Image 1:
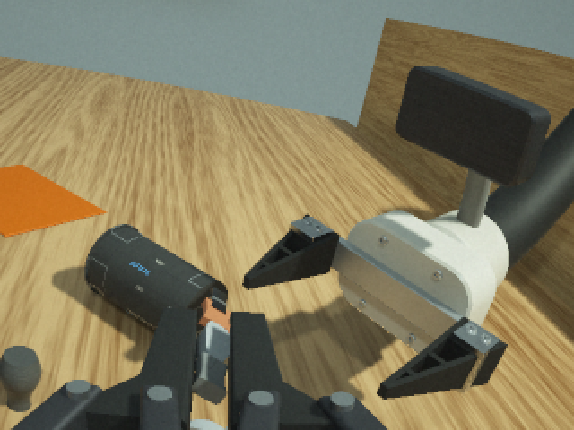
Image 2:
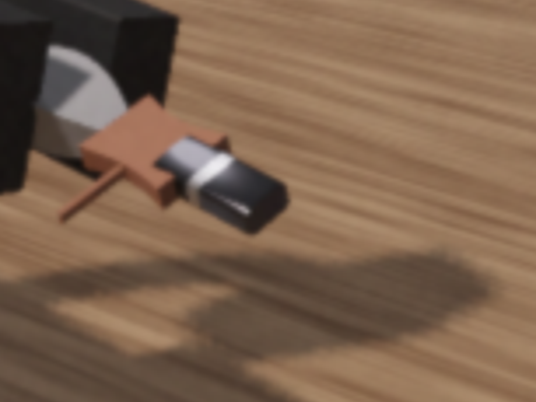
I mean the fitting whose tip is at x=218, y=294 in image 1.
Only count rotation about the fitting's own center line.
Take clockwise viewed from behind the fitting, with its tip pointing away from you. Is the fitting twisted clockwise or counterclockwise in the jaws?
clockwise
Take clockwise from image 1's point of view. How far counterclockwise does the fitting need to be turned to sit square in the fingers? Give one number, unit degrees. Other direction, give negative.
30
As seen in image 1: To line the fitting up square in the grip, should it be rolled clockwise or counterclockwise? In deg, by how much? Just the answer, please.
counterclockwise, 30 degrees
